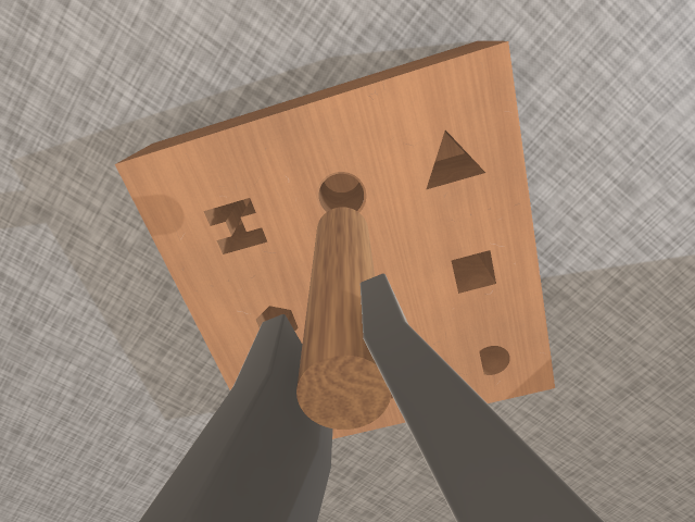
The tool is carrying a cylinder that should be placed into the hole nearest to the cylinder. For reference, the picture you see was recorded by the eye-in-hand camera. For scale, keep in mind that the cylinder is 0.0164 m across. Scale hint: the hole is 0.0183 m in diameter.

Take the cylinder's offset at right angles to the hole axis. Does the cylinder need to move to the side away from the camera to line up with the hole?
Yes
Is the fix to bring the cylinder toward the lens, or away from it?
Away from the lens, 2 mm.
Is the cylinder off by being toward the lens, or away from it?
Toward the lens, 2 mm.
